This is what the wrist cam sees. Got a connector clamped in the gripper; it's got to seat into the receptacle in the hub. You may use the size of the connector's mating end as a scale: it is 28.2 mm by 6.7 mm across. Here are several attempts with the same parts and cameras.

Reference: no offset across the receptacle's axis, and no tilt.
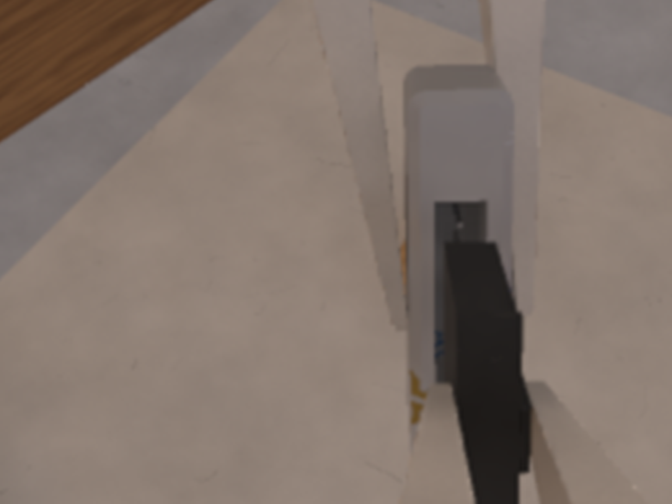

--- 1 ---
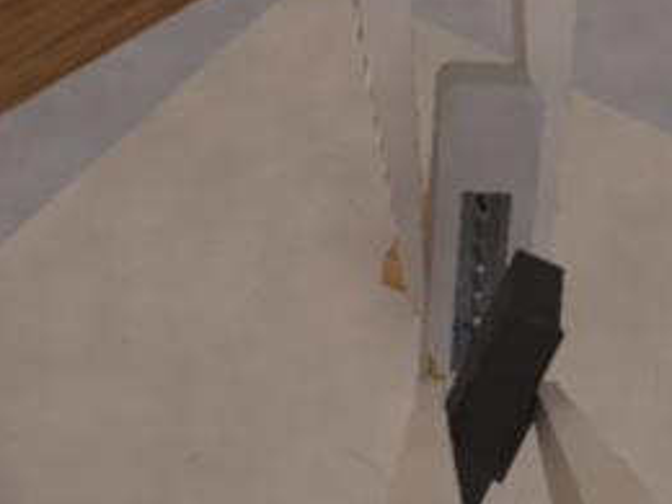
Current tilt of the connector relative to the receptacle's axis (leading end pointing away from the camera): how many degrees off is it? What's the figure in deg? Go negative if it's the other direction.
5.4
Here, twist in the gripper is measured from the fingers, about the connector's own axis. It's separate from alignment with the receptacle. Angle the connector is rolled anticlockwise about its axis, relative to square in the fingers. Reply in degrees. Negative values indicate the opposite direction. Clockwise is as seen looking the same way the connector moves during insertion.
-23.6
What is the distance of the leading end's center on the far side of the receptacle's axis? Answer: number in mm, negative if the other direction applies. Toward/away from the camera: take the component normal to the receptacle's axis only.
0
